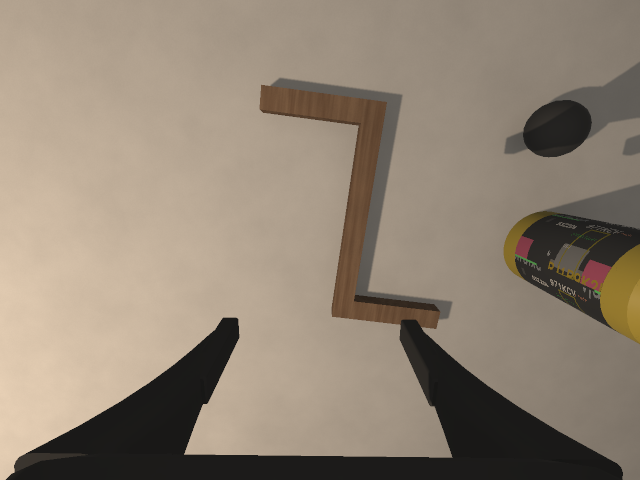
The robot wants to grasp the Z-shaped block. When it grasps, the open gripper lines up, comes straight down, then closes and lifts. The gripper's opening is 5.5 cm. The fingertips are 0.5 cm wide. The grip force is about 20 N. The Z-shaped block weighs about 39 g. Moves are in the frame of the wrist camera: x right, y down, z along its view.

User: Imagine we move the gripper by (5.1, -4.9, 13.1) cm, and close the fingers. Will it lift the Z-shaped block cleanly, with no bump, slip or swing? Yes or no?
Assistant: No
